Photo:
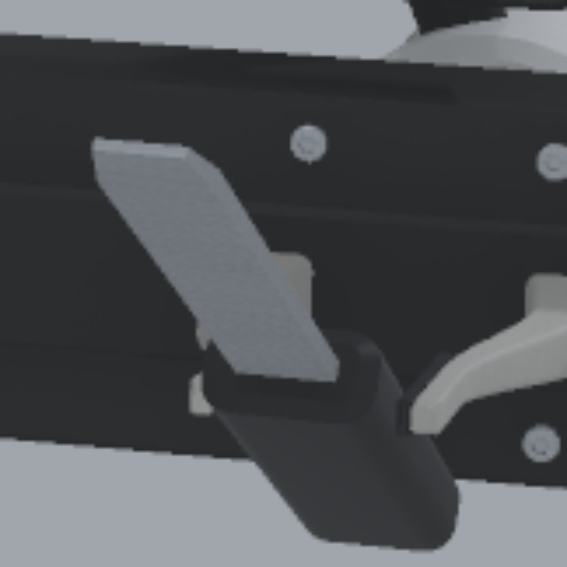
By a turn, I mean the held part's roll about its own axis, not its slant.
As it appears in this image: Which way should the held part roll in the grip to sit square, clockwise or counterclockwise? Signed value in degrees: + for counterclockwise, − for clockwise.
1
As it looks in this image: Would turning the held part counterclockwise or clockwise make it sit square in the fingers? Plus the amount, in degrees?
1° counterclockwise
